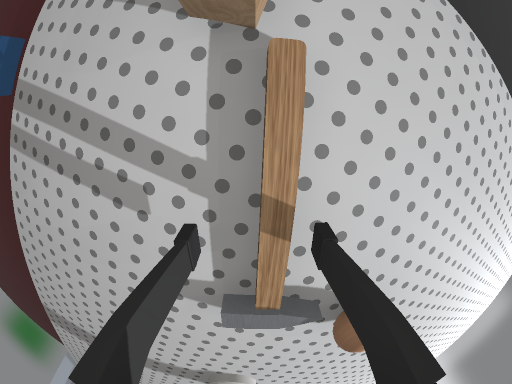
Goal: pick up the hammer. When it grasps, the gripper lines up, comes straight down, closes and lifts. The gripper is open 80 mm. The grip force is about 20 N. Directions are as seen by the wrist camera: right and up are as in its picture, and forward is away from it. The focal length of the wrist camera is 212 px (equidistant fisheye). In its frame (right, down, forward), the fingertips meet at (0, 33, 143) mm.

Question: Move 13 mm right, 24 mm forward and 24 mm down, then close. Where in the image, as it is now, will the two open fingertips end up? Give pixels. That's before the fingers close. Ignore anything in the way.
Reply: (223, 261) and (318, 258)

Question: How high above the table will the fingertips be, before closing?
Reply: 8 mm

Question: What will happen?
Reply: It's held firmly, and lifts cleanly.

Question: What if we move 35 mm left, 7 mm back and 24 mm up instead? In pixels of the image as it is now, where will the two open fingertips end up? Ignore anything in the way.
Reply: (149, 204) and (263, 204)

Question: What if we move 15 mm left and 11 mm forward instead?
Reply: (185, 234) and (289, 234)
